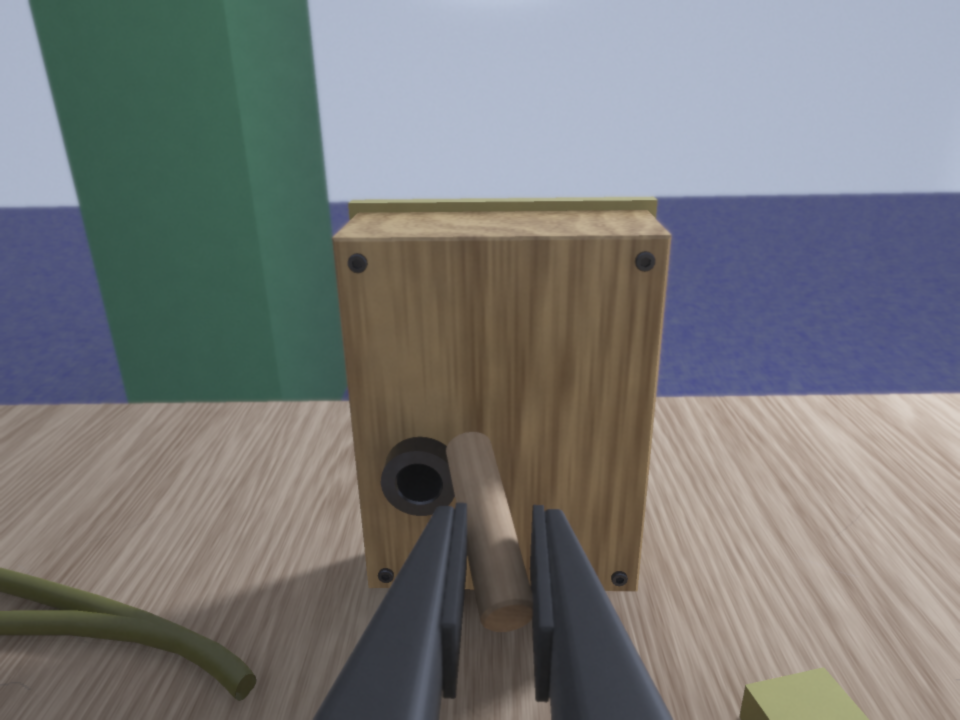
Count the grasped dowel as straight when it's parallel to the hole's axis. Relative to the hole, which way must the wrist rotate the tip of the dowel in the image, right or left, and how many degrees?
Right, 15 degrees
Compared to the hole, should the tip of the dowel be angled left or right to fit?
Right.
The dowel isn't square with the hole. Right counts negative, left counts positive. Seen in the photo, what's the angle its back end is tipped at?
-15°
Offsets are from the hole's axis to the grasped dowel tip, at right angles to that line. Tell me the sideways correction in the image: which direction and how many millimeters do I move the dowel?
Left, 10 mm
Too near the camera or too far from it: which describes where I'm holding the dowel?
Too near the camera.
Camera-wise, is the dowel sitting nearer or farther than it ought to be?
nearer
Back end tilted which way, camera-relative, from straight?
Away from the camera.
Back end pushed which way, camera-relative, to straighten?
Toward the camera.
